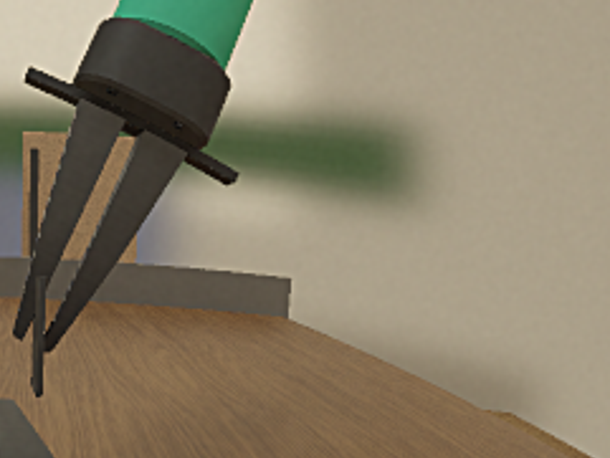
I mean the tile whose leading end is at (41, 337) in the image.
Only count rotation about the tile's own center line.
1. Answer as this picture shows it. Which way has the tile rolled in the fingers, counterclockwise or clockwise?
Counterclockwise

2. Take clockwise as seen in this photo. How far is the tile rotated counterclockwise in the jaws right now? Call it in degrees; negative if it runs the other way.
24

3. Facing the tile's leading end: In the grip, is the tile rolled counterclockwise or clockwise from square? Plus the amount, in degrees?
Counterclockwise, 24 degrees
